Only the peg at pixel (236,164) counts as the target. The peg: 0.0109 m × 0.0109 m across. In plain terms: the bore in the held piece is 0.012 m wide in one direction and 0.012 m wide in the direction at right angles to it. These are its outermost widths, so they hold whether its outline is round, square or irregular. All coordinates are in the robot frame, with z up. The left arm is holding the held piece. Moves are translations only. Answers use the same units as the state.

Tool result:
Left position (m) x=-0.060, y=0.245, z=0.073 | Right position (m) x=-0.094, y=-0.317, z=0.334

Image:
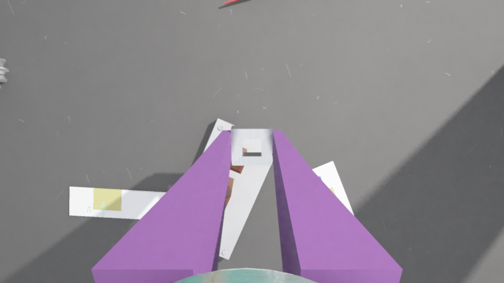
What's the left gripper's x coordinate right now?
-0.060 m

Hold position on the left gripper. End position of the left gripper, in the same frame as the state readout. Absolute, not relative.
x=-0.060, y=0.245, z=0.073
